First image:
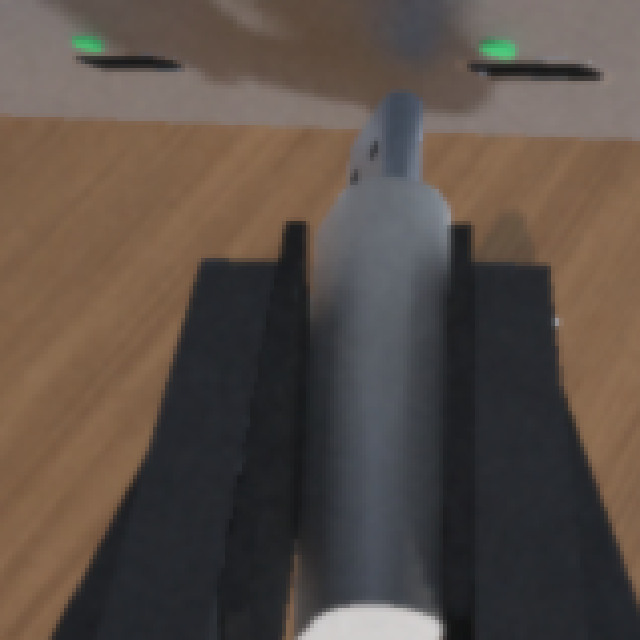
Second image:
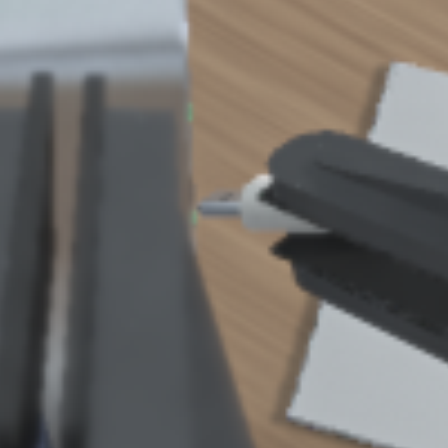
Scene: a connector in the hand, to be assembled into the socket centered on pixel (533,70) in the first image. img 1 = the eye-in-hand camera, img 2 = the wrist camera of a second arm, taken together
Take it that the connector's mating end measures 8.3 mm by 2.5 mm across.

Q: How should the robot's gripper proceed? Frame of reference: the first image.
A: Swing the connector's rear end 9° to the left and 21° further from the camera, pivoting on its leading end. Turn it 40° clockwise, as seen from its rear end. Shift the connector 8.1 mm to the right and 10.4 mm nearer to the camera. Then push it straight in.

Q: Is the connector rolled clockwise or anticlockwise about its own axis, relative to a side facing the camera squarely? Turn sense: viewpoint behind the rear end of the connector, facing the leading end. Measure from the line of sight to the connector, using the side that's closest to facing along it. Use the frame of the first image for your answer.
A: Clockwise

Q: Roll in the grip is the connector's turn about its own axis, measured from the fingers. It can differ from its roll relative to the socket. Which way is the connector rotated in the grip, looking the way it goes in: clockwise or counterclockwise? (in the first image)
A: clockwise

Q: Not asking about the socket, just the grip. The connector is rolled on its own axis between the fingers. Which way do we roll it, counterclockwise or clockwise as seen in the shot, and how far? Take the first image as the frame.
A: Counterclockwise, 22°
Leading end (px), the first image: [385, 124]
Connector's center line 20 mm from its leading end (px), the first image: [374, 412]
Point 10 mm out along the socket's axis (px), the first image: [501, 237]
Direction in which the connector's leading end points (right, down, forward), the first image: [0.03, -0.81, 0.58]
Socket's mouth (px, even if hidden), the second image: [192, 192]
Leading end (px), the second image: [207, 203]
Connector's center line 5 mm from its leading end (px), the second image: [239, 204]
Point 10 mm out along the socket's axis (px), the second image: [262, 189]
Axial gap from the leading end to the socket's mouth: 2.3 mm
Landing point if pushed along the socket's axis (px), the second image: [192, 204]
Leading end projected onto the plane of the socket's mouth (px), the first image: [392, 90]

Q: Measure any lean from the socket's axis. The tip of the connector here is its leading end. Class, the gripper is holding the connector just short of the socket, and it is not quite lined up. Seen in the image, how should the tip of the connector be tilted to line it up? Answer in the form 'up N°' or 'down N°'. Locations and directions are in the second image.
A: down 3°

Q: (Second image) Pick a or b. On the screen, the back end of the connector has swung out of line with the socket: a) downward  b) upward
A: a
